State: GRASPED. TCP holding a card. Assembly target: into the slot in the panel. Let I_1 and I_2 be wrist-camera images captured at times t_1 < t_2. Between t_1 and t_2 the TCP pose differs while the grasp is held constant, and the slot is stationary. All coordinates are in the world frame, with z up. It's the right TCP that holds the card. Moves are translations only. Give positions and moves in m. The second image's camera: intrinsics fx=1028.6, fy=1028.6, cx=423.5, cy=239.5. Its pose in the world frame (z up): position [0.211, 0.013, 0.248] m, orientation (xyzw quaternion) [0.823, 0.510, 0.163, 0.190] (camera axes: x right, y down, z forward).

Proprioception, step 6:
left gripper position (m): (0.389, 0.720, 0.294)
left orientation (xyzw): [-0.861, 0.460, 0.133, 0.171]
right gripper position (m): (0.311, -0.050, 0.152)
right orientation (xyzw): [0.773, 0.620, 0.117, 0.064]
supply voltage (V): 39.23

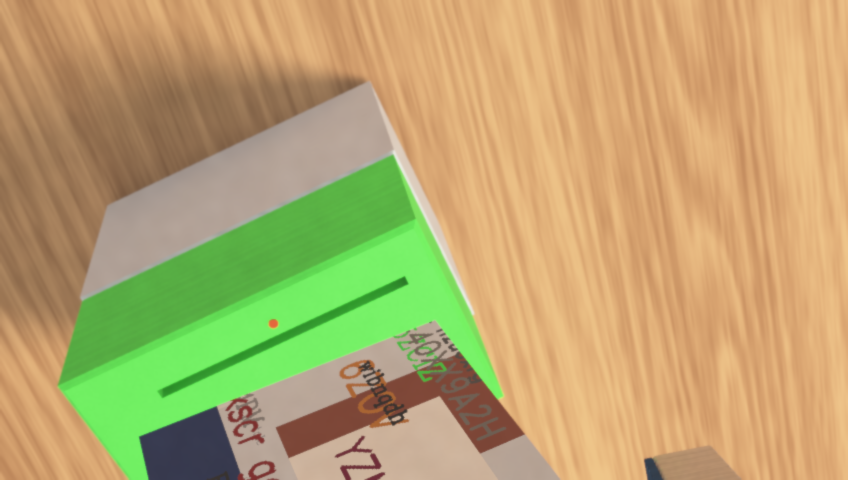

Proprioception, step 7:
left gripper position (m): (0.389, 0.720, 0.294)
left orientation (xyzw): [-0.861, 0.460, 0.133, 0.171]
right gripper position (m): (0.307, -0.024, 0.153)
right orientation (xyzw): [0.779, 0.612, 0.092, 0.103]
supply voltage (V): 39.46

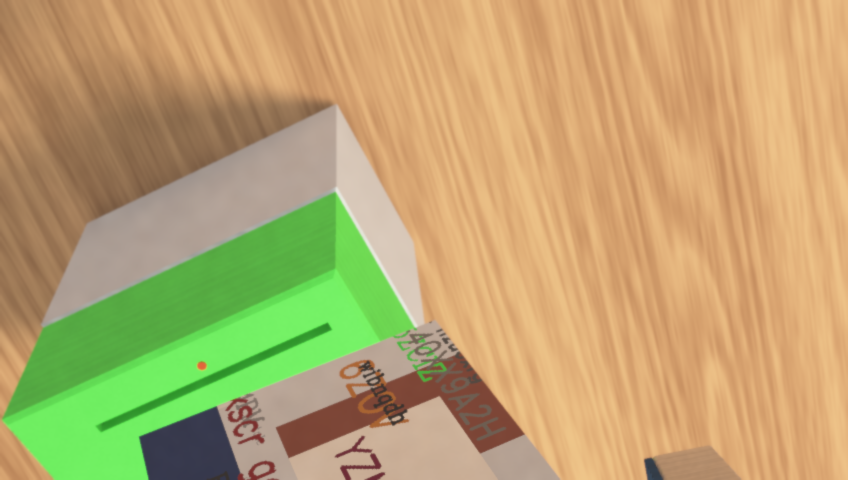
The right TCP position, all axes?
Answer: (0.307, -0.024, 0.153)
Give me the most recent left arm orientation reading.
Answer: [-0.861, 0.460, 0.133, 0.171]
